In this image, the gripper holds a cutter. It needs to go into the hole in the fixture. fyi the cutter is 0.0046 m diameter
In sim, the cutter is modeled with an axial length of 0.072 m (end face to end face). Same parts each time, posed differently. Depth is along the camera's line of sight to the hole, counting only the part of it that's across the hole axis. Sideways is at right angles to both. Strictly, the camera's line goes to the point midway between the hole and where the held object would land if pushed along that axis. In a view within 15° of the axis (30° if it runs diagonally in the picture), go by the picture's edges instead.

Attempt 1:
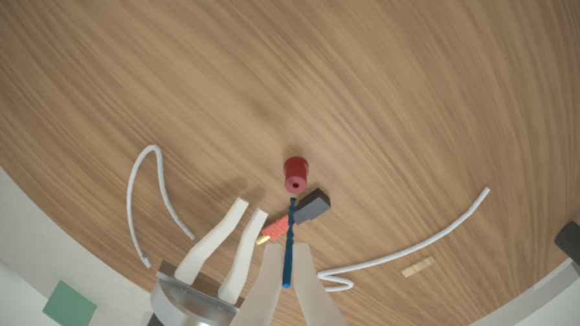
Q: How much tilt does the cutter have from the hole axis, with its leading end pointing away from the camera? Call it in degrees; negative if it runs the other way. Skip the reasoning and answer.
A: +1.2
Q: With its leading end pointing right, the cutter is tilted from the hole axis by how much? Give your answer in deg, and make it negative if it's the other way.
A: +1.8
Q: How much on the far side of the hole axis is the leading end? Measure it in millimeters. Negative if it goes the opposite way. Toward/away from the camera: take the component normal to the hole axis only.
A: +4
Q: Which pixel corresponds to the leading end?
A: (293, 198)
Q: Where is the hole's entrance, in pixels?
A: (295, 185)
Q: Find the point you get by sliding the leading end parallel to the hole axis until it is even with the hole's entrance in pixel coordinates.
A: (293, 189)
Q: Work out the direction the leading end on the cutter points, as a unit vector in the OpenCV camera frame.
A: [0.07, -0.49, 0.87]

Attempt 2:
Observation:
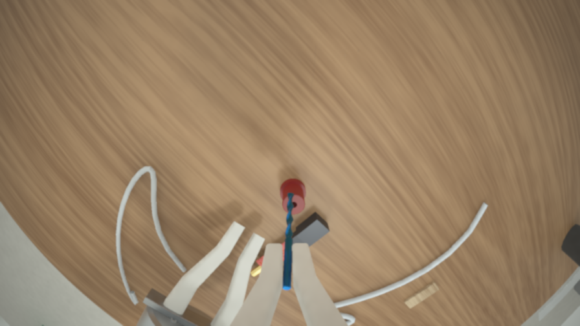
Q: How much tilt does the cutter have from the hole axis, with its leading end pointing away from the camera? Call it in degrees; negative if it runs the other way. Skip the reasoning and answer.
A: -16.0
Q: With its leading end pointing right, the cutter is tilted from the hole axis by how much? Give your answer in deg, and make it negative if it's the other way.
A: +3.6
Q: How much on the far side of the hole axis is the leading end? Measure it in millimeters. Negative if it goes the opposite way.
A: -9
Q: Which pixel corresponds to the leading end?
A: (290, 193)
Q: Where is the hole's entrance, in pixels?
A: (293, 204)
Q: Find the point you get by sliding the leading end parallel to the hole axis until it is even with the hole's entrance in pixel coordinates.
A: (290, 193)
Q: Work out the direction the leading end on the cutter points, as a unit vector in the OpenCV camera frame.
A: [0.04, -0.57, 0.82]

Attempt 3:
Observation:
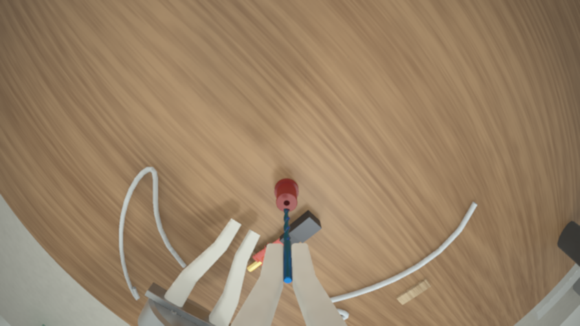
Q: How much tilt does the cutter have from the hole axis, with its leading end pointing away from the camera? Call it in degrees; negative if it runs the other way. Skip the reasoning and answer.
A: 0.0
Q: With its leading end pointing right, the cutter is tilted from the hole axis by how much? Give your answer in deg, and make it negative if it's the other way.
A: 0.0
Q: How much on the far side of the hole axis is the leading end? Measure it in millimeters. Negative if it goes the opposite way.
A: 0
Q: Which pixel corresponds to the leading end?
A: (286, 209)
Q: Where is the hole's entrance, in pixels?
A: (286, 203)
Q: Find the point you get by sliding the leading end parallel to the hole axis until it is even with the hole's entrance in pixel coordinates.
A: (286, 203)
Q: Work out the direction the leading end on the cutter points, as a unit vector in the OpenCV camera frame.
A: [-0.01, -0.32, 0.95]

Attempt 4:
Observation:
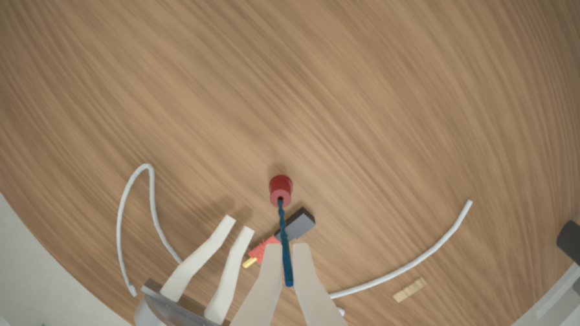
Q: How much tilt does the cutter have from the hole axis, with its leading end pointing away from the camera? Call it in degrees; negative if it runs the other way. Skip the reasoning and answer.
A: -8.0
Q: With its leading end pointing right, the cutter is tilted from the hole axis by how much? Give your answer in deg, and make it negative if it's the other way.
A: -4.6
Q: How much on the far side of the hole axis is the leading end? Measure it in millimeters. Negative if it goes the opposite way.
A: -5
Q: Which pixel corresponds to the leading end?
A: (280, 201)
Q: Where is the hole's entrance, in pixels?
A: (280, 198)
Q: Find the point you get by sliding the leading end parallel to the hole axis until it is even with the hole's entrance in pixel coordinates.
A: (280, 192)
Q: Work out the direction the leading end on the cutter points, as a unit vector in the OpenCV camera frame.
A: [-0.08, -0.45, 0.89]

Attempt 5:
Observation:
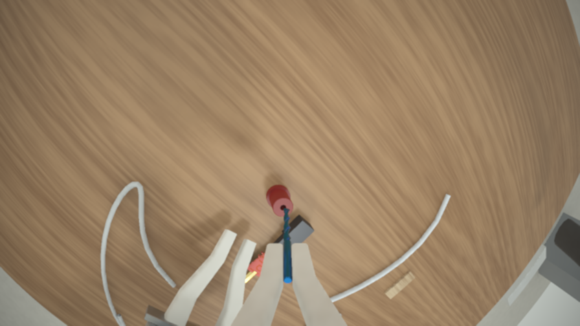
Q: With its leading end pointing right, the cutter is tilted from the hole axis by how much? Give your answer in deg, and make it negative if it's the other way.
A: +11.8
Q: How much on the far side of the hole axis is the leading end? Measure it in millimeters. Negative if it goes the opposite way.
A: -4
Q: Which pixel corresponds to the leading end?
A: (286, 209)
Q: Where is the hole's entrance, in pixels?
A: (283, 207)
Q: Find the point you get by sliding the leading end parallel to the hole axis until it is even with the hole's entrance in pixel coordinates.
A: (283, 202)
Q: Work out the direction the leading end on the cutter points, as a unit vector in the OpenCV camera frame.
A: [-0.01, -0.32, 0.95]

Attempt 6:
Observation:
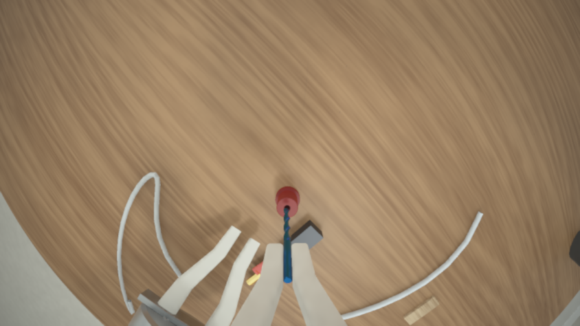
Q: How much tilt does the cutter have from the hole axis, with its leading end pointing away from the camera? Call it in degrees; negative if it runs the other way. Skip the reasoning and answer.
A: -8.3
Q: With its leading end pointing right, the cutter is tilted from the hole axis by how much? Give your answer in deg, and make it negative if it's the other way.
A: -1.9
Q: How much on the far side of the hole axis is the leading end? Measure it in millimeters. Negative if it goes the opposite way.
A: -1
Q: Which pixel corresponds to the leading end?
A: (286, 209)
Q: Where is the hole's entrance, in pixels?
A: (287, 208)
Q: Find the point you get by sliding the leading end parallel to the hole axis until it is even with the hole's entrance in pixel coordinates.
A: (286, 206)
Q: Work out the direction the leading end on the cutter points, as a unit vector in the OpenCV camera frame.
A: [-0.01, -0.32, 0.95]

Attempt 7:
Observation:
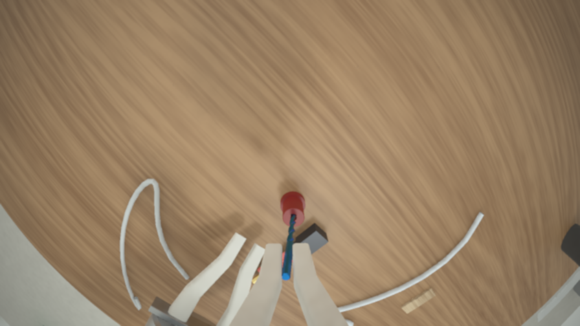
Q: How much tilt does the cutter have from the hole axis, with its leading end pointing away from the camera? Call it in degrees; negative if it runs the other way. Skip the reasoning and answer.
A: +5.6
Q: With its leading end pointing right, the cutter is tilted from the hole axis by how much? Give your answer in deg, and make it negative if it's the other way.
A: +4.5
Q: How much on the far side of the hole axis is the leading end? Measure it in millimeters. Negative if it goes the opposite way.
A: -3
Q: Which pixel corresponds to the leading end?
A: (293, 215)
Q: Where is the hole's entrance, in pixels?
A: (293, 218)
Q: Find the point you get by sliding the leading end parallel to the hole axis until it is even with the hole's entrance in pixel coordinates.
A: (293, 214)
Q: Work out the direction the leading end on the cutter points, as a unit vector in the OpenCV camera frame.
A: [0.08, -0.23, 0.97]
